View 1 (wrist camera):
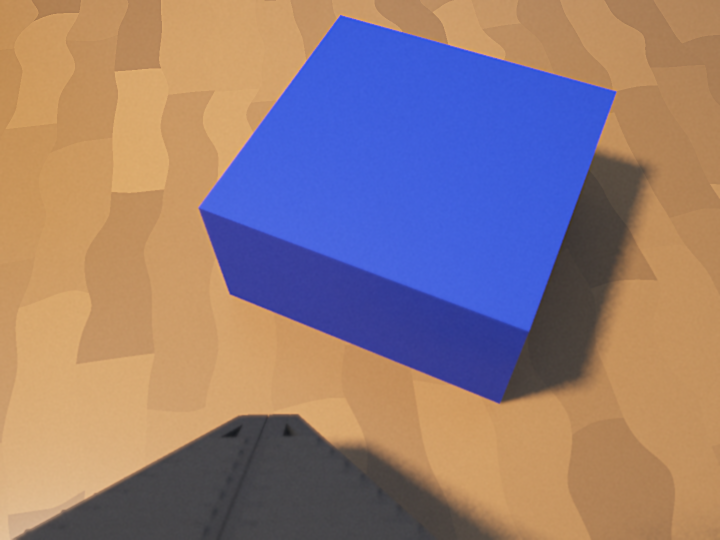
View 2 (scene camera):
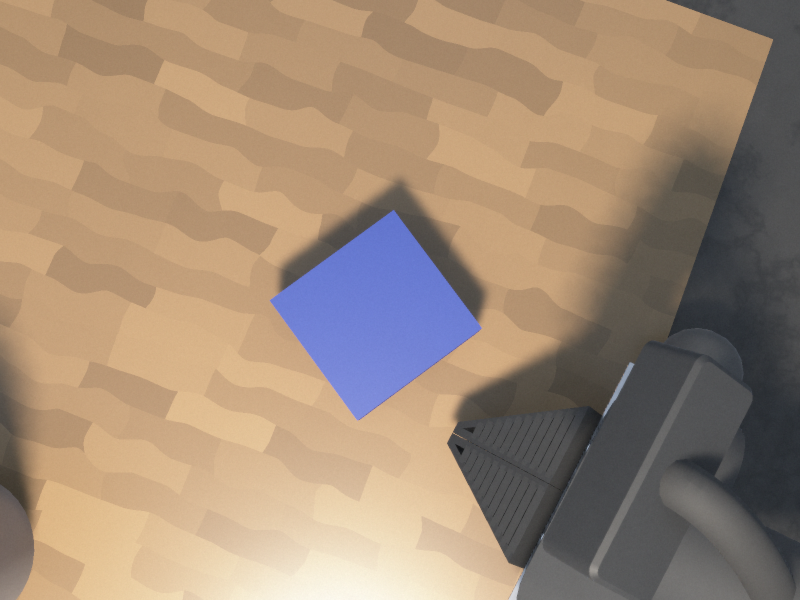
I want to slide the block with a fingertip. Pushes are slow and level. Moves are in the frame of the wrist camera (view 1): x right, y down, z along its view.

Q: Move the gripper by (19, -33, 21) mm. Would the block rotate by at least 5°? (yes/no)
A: no
